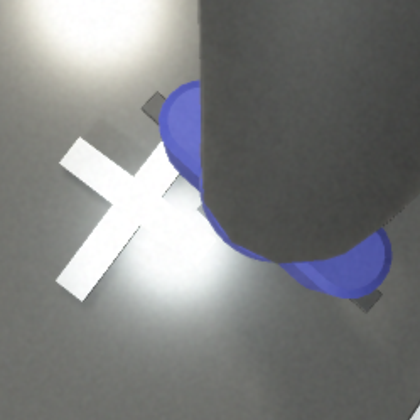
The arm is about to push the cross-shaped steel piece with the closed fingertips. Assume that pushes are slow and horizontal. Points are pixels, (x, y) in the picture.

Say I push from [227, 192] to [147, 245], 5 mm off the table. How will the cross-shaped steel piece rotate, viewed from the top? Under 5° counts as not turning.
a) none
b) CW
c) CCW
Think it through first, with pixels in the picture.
In the picture, it goes mostly left.
The center of mass is at [137, 201].
The push's line passes below the center of mass.
Pushing left, below the center of mass, turns it clockwise.
Answer: b
